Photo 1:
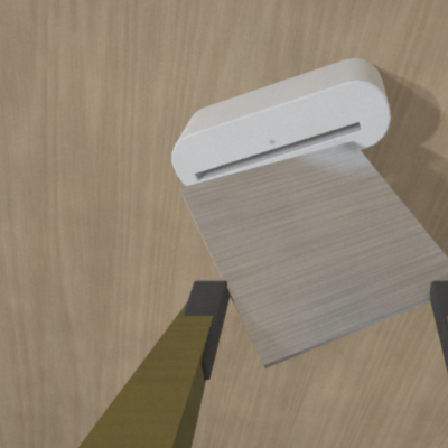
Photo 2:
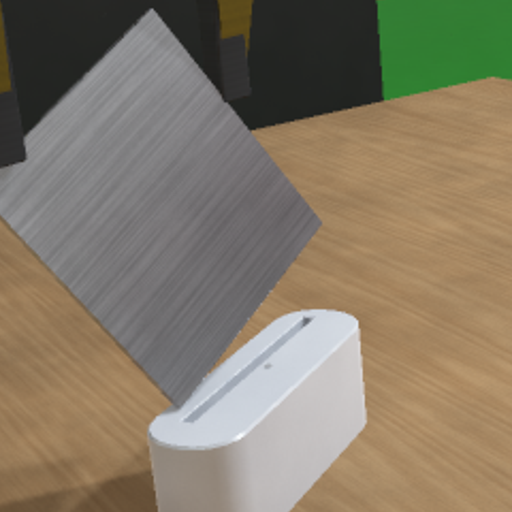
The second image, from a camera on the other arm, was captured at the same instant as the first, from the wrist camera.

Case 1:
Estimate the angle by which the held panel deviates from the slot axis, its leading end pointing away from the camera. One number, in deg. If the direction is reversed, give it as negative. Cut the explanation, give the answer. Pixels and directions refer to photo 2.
+6
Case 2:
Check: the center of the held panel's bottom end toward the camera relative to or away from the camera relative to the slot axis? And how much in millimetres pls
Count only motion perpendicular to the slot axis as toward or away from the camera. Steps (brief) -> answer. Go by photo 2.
Photo 2: leading end at (253, 311), slot at (252, 364)
Photo 1: leading end at (270, 165), slot at (276, 152)
Let g be the gap along the axis, d the offset away from photo 2's camera, and s the offset to the right in photo 2
s ≈ 1.7 mm
In photo 2 it looks 14.1 mm out along the axis: 0.91 g + 0.4 d = 14.1
In photo 1 it looks 4.9 mm out along the axis: 0.4 g + 0.81 d - 0.42 s = 4.9
Solving: g = 15.9 mm, d = -0.9 mm
=> toward, 0.9 mm
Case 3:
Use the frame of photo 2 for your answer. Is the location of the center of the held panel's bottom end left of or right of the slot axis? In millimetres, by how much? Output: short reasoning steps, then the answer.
Leading end at (253, 311), slot at (252, 364)
Gap along the axis ≈ 15.9 mm
Pushed straight in, it lands at (259, 365)
Its miss has a component of 6.2 px right
Scale that way ≈ 3.67 px/mm
Offset = 6.2 / 3.67 = 1.7 mm
=> right, 1.7 mm
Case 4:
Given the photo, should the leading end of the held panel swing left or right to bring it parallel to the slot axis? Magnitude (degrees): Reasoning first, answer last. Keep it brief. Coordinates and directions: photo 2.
Leading end at (253, 311)
50 mm back along its center line: (135, 174)
If it were straight, that would be at (233, 130)
The difference has a component of 102.0 px left
At about 3.95 px/mm, that's 102.0 / 3.95 = 25.8 mm
Its tail end leans asin(25.8 / 50) = 31° that way, so its leading end points right
=> left, 31 degrees
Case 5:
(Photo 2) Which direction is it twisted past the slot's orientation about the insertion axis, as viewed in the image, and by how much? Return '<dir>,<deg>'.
clockwise,18
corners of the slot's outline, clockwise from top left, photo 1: (194, 174), (359, 122), (361, 130), (198, 181)
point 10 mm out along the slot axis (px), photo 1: (274, 163)
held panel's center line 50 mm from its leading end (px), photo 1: (332, 259)
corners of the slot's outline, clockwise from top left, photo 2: (180, 420), (303, 316), (313, 317), (192, 422)
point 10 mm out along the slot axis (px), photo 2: (249, 331)
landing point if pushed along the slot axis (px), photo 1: (274, 148)
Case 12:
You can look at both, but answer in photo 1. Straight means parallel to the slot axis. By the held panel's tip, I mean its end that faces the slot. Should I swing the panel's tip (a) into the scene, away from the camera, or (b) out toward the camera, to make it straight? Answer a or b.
a
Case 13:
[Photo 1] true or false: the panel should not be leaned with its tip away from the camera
false
